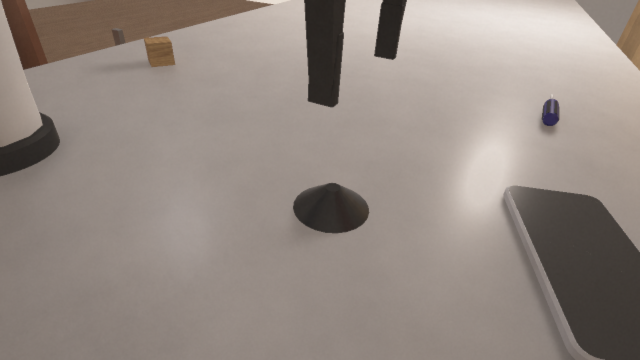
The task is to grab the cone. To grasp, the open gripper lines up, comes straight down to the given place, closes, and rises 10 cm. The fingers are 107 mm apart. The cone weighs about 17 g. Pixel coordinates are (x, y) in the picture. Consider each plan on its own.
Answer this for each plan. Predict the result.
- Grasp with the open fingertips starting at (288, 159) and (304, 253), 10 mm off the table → The fingers miss it, and close on air.
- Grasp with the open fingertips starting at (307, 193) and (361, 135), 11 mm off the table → A finger hits the cone on the way in.
